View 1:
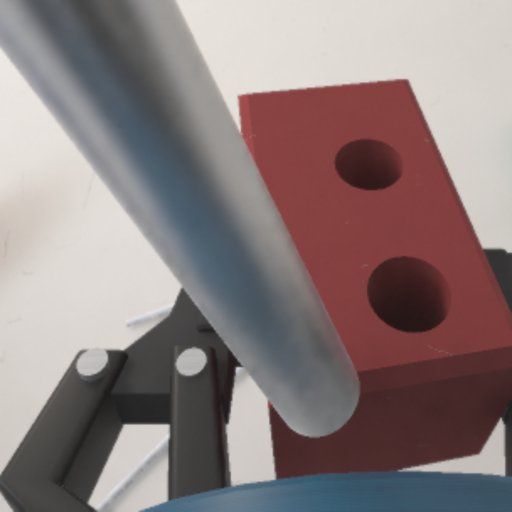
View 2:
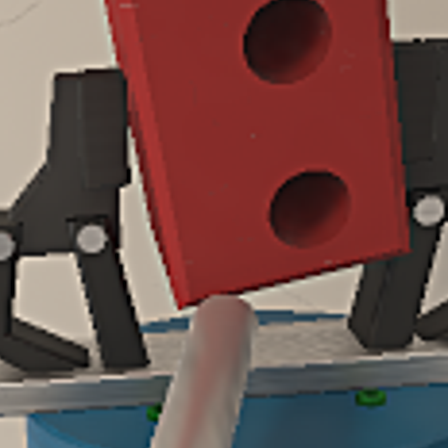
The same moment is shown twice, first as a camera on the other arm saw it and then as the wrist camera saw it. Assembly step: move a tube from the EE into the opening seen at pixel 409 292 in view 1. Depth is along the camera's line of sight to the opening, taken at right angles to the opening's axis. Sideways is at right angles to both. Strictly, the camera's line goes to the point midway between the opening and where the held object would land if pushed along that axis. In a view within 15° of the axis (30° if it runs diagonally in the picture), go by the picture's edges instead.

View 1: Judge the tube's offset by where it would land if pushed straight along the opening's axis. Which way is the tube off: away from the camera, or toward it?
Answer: toward
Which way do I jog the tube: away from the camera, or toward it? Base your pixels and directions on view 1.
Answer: away
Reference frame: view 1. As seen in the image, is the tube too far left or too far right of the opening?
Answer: Too far left
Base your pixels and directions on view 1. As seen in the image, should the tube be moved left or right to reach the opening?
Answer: Right
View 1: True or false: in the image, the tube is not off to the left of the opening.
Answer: False
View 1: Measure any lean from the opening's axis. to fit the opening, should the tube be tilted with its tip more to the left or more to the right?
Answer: left
